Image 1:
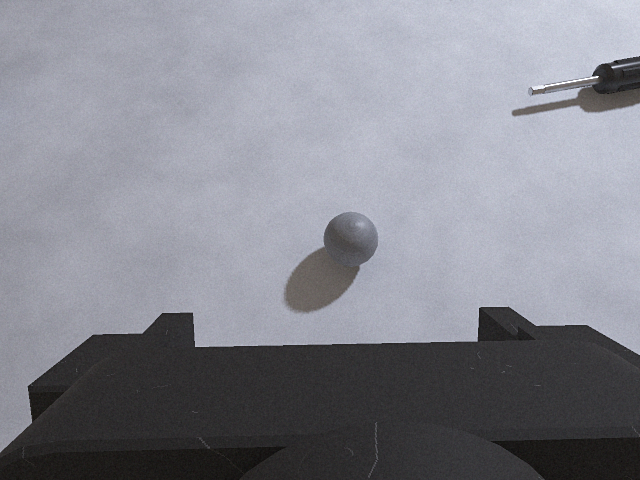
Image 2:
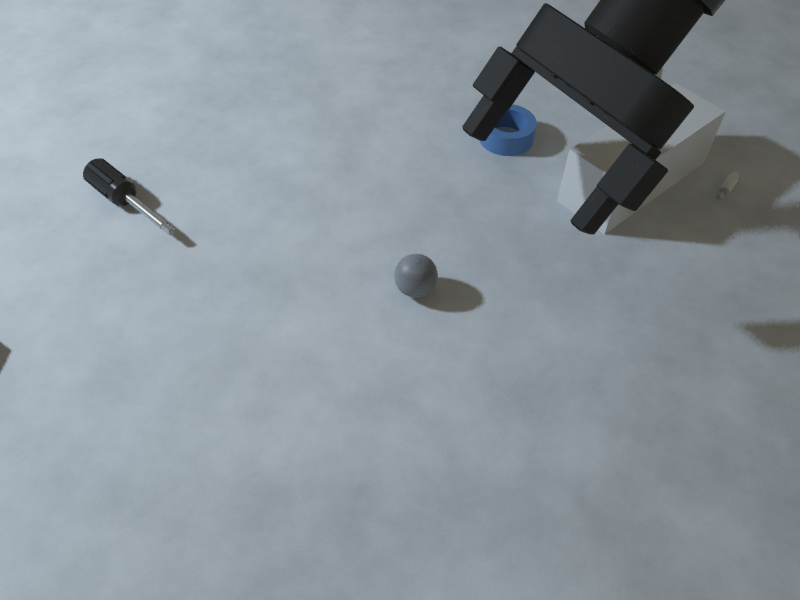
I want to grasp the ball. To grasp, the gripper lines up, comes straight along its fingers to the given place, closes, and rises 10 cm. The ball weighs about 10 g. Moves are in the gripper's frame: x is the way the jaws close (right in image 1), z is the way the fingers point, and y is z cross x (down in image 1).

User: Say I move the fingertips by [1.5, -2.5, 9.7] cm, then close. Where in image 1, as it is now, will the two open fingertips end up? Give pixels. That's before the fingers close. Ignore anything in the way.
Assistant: [261, 228] and [440, 225]

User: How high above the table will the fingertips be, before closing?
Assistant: 2.2 cm

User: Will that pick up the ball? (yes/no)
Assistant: yes

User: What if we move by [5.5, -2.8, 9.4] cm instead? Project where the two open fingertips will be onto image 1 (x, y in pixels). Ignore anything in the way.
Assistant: [331, 224] and [511, 222]

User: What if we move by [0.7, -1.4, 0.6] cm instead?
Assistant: [216, 294] and [490, 289]

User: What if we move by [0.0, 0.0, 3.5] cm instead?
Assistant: [215, 305] and [446, 301]

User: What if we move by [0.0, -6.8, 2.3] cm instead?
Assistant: [200, 146] and [463, 144]
